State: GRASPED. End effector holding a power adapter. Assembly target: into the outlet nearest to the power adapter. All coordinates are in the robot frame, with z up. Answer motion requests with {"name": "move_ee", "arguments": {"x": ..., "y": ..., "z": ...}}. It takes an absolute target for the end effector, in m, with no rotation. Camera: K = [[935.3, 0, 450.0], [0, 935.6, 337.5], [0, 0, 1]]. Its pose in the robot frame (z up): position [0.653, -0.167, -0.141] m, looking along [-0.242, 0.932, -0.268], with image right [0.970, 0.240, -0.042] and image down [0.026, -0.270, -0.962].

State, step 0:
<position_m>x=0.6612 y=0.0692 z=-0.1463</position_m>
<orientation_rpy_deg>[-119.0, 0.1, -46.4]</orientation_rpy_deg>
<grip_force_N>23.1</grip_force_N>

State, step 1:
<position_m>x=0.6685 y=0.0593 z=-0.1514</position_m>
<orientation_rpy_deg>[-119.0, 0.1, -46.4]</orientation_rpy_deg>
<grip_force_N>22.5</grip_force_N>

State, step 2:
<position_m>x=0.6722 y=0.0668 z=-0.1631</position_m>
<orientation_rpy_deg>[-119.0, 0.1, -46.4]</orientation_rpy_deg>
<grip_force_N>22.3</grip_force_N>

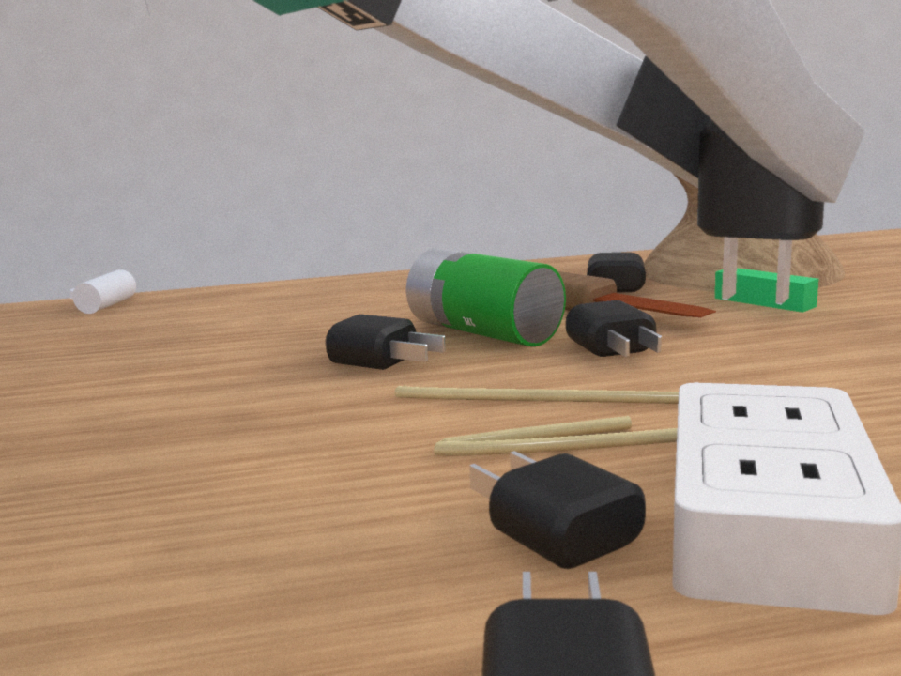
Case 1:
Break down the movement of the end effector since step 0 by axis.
x=0.0110 y=-0.0024 z=-0.0168
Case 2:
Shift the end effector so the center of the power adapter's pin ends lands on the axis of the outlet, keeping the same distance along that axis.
{"name": "move_ee", "arguments": {"x": 0.6764, "y": 0.0693, "z": -0.1631}}
